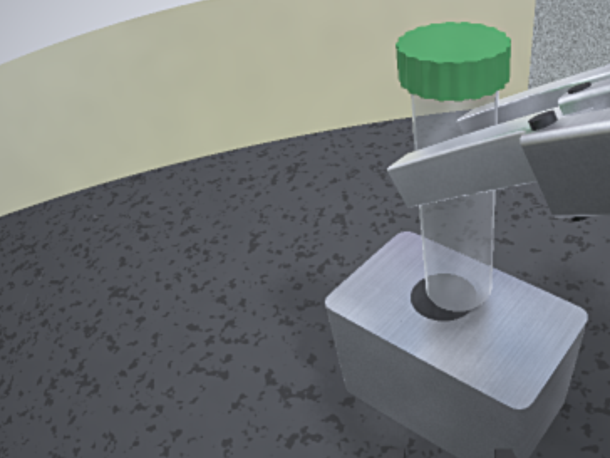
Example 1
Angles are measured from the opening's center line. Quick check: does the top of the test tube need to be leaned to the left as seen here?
No.
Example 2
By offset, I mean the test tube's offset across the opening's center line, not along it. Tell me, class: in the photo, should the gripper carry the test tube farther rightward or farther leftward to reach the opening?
It should carry it farther leftward.
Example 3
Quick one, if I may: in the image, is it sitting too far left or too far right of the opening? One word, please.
right
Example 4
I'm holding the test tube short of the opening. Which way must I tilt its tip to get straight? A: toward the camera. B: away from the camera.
A
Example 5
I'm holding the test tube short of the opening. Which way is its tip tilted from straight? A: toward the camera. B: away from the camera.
B
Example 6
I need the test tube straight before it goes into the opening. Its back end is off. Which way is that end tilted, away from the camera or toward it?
Toward the camera.
